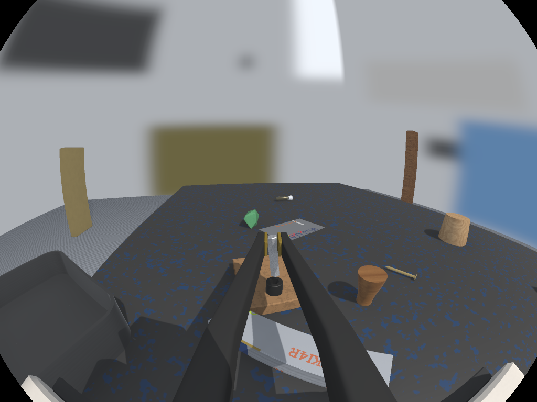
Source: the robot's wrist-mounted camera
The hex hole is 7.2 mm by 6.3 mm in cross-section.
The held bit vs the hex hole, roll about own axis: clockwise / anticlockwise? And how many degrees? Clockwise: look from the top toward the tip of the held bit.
Can't tell exactly from this view: probably between 41 deg clockwise and 1 deg anticlockwise. A closer look or another angle would help.
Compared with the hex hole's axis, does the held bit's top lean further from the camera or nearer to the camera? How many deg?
Nearer, 2 deg
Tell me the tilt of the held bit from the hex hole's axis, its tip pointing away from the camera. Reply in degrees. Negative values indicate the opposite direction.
2
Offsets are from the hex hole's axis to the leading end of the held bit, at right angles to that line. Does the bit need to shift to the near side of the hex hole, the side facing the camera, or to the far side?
near
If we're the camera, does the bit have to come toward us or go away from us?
toward us
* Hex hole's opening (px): (274, 281)
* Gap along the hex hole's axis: 3 mm
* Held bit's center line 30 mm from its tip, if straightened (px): (276, 237)
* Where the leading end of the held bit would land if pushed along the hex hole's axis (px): (275, 278)
